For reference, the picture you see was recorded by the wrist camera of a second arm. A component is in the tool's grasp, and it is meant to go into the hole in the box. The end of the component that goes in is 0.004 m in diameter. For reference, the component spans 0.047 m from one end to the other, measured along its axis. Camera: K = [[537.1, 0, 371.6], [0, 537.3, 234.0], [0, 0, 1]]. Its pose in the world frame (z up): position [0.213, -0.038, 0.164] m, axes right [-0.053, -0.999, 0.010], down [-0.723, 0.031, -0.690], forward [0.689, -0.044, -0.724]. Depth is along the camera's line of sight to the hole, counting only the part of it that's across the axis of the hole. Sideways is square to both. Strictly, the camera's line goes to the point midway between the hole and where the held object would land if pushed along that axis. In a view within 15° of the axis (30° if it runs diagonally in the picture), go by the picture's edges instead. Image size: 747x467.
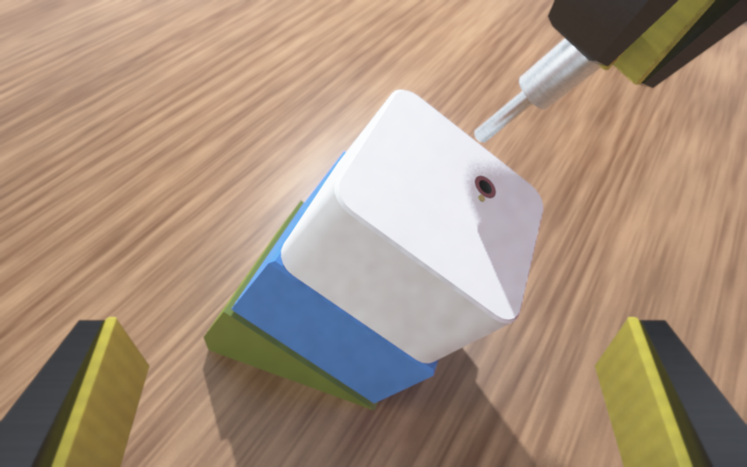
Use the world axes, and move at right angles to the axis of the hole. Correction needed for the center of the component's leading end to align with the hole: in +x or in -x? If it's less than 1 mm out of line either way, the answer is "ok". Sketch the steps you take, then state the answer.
Move down in the image ≈ 10.7 mm, along [-0.60, -0.63, -0.49]
Move away from the camera ≈ 2.6 mm, along [0.77, -0.62, -0.15]
x: 10.7 × -0.6 + 2.6 × 0.77 = -4.4 mm
=> -x
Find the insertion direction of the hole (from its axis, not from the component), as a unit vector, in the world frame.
[0.20, 0.47, -0.86]
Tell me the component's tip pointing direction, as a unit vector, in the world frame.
[0.21, 0.53, -0.82]
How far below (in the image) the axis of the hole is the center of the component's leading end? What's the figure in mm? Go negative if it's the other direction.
-10.7
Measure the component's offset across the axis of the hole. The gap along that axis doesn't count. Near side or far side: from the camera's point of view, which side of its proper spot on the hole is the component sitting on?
Near side
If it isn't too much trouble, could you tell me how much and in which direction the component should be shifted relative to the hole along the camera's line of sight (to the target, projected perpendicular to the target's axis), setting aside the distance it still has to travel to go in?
2.6 mm away from the camera
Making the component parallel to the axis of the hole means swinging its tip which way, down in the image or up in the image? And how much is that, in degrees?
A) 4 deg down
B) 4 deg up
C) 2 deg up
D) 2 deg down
A
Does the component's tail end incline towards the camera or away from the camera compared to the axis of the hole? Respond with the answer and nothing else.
away
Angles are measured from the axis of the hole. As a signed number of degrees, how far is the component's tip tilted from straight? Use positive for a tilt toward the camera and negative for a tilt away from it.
+2°
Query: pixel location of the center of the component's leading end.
(478, 137)
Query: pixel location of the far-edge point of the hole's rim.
(488, 183)
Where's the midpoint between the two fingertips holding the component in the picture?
(597, 56)
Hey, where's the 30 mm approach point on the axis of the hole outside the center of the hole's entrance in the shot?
(571, 116)
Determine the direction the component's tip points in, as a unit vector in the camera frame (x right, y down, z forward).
[-0.55, 0.43, 0.72]
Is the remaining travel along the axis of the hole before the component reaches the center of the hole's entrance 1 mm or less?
no
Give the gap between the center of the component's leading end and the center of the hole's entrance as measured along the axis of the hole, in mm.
10.4 mm
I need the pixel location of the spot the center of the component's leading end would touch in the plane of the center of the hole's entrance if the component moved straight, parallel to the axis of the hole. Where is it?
(453, 160)
